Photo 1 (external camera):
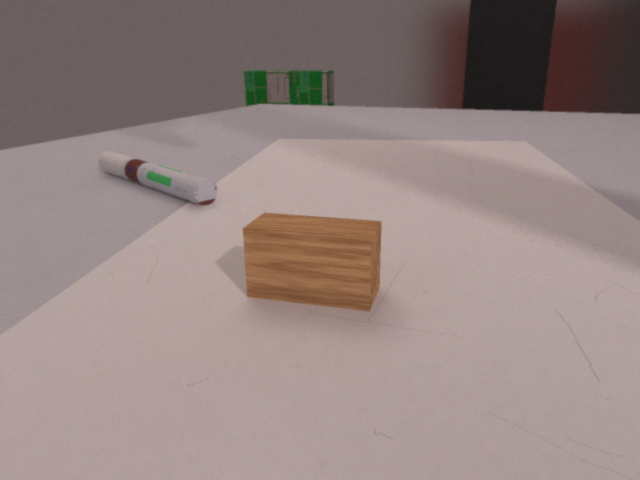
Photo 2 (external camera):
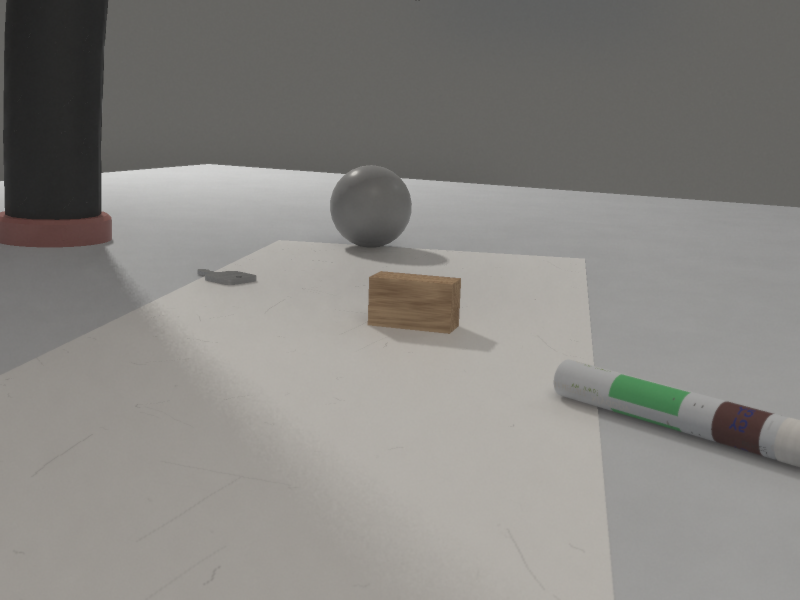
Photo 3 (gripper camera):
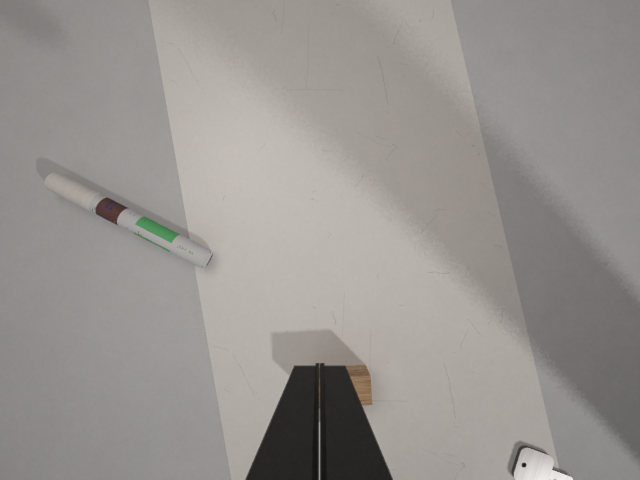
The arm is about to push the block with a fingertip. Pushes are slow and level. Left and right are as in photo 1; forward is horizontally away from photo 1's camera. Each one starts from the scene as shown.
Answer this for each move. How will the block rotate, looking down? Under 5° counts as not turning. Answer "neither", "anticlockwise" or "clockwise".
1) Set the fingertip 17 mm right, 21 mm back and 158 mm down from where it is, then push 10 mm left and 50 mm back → clockwise
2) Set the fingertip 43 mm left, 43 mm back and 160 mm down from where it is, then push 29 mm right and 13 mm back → neither
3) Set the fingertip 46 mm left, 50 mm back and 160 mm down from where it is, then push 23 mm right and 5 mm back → neither
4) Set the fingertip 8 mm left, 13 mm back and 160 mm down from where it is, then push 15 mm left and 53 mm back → anticlockwise
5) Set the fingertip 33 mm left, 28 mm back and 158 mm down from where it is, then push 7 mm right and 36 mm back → anticlockwise
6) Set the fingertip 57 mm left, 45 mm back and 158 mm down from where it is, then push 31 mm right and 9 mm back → neither
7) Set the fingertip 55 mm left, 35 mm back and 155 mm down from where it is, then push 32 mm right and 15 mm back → neither
